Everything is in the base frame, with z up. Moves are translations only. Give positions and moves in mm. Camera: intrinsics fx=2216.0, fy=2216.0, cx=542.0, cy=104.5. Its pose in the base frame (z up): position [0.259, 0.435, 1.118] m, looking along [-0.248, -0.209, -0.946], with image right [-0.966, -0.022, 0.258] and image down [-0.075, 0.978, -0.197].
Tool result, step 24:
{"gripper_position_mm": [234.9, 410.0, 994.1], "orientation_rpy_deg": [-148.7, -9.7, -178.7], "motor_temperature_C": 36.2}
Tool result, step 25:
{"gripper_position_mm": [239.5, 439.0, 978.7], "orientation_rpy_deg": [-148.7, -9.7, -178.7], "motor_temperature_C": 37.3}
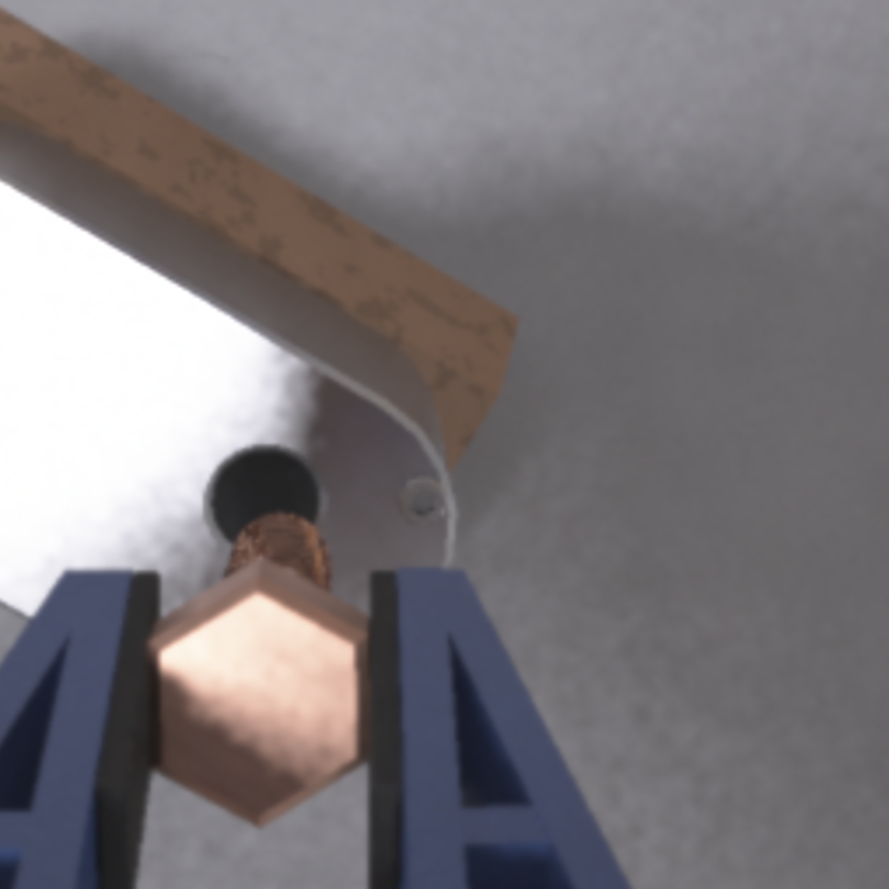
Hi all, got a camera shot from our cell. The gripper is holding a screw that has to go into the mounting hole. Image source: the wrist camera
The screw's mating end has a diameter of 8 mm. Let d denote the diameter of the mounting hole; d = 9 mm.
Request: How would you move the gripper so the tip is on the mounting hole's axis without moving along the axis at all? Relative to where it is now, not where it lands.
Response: [1.7, -1.6, 0.2]

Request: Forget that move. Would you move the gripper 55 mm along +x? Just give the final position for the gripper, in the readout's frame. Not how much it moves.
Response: [294.5, 439.0, 978.7]

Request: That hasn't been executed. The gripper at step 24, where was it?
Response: [234.9, 410.0, 994.1]
